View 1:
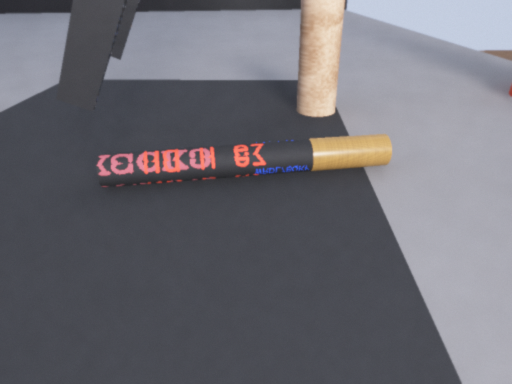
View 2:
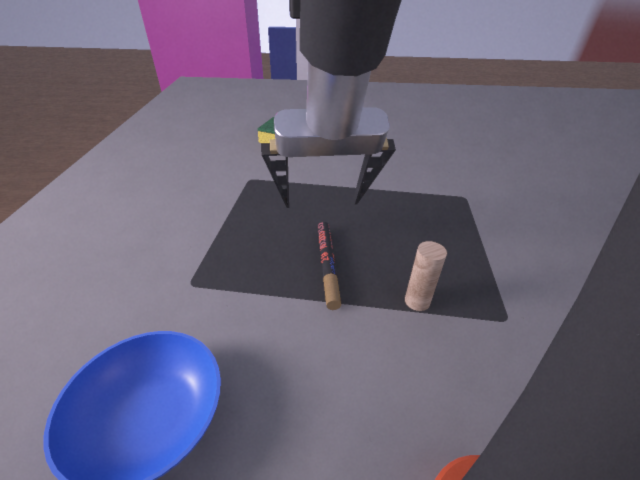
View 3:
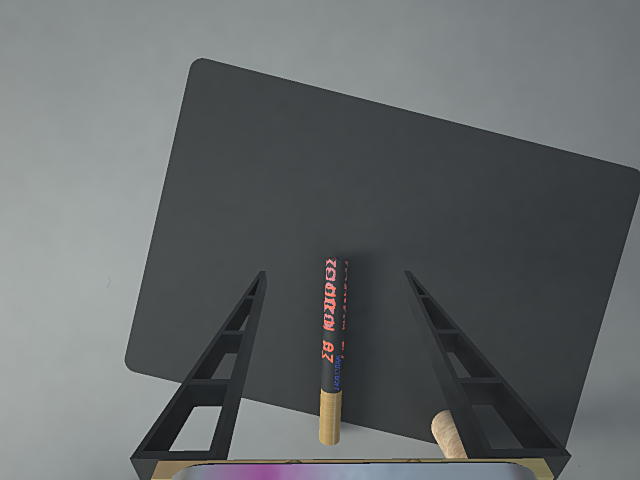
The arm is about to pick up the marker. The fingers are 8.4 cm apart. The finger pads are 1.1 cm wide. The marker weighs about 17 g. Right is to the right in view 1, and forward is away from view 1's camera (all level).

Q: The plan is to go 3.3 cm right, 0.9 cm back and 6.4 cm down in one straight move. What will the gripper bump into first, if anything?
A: The table
